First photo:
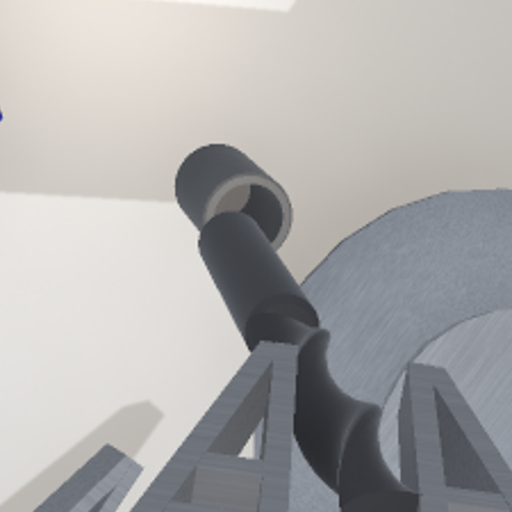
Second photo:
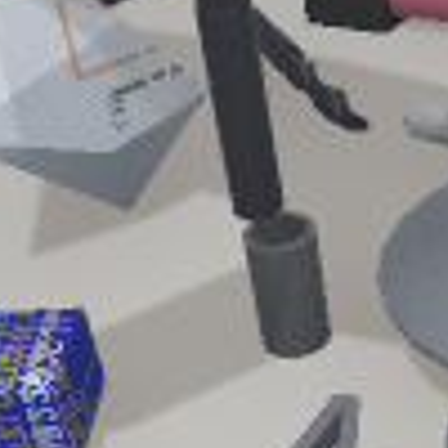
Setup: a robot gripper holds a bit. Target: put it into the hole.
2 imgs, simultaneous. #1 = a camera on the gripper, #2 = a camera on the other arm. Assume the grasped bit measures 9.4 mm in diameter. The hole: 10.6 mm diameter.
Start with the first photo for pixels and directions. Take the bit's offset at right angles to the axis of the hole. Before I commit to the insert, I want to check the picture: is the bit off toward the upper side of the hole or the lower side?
It's off toward the lower side in the picture.
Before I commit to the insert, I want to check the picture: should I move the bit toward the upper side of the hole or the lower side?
Move it toward the upper side in the picture.
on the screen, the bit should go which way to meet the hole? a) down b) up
b
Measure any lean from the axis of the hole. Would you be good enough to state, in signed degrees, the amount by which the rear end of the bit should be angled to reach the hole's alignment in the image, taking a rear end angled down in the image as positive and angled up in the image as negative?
-2°
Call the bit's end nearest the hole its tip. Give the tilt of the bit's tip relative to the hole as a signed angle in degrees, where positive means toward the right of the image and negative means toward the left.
+2°
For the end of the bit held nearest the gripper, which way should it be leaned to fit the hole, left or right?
right
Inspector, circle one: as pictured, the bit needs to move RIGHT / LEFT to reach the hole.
Right
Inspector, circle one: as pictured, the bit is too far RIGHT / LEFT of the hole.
Left
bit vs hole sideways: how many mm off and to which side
4.3 mm, left
